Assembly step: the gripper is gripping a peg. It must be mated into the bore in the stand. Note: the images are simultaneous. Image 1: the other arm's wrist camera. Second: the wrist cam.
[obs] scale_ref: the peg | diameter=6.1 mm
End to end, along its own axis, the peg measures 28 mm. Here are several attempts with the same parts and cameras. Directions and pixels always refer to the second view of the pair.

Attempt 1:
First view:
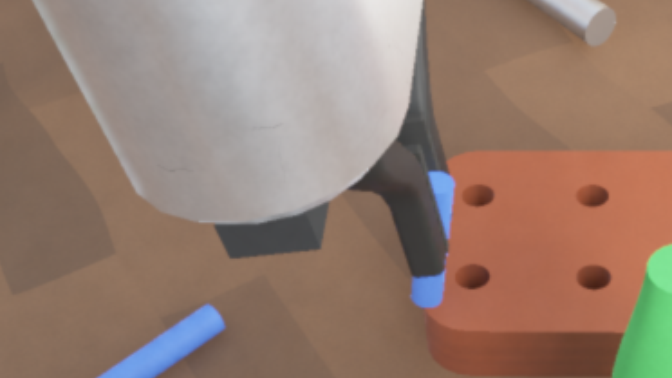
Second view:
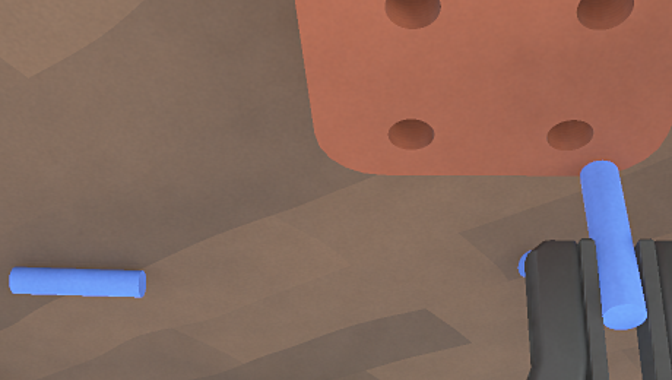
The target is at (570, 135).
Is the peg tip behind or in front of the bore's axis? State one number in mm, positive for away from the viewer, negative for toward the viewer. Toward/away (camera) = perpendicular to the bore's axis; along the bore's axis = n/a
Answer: 10
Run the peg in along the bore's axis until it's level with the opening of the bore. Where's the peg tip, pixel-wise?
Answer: (598, 171)

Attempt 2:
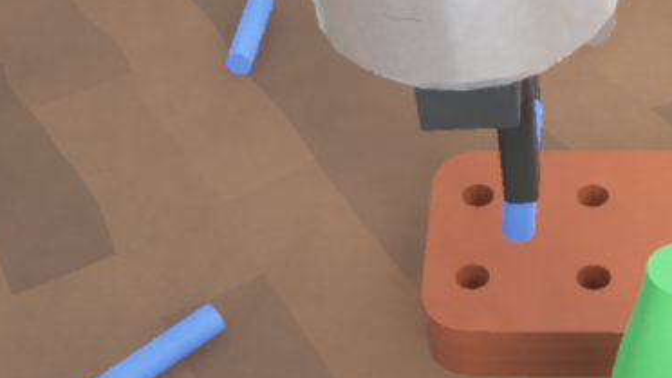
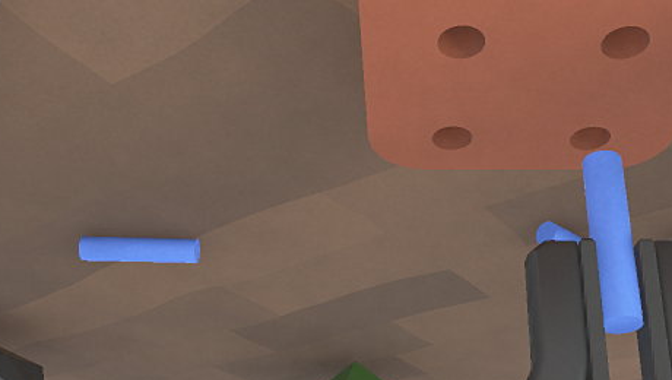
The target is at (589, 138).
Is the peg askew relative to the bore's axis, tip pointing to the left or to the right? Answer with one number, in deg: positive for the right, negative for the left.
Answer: 1
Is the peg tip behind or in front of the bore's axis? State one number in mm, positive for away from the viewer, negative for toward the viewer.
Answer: -9
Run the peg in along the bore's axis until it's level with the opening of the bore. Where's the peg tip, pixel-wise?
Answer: (594, 105)
